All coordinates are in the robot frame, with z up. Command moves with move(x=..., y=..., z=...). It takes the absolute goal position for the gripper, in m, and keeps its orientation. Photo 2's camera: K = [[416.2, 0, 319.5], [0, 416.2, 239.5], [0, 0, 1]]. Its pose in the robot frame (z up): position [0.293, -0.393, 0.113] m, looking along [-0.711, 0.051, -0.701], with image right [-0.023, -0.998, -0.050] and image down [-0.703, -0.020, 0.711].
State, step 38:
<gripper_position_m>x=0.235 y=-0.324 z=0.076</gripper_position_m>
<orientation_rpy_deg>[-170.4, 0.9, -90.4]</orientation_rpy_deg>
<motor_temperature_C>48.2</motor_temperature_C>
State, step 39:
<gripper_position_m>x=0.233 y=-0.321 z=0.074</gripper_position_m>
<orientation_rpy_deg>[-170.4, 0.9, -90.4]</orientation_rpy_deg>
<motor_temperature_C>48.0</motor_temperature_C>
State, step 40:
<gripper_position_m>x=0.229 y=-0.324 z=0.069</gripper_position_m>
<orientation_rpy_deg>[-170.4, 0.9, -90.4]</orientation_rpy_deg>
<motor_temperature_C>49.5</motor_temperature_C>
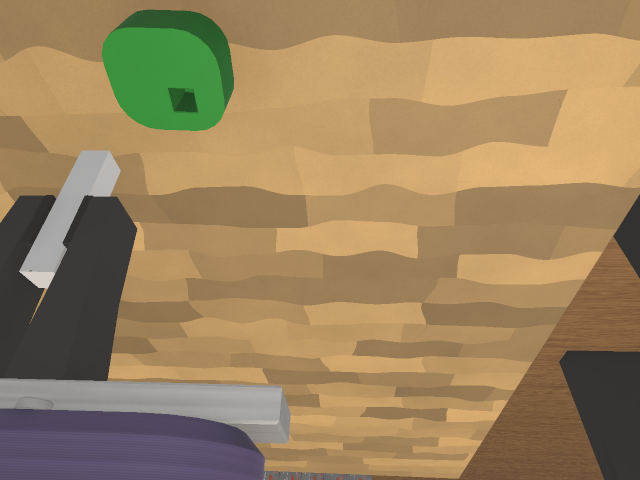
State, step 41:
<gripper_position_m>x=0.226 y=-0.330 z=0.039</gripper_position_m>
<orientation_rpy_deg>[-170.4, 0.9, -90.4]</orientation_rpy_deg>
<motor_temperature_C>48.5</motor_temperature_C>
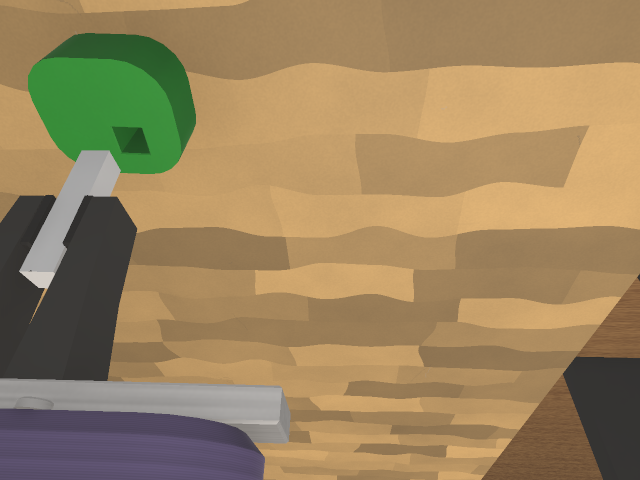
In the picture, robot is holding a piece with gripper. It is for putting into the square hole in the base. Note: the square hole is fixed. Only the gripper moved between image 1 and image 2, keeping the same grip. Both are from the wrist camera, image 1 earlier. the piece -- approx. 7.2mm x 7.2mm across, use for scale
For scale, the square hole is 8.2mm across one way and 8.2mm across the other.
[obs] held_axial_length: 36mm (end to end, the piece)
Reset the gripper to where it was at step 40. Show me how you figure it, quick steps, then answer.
Now at x=0.226 y=-0.330 z=0.039
Move by x=0.003 y=0.006 z=0.030
x: 0.226 + 0.003 = 0.229
y: -0.330 + 0.006 = -0.324
z: 0.039 + 0.030 = 0.069
Answer: move(x=0.229, y=-0.324, z=0.069)
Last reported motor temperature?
48.5 C
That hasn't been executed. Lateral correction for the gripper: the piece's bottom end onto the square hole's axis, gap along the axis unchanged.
move(x=0.227, y=-0.335, z=0.039)
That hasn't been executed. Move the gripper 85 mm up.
move(x=0.226, y=-0.330, z=0.124)
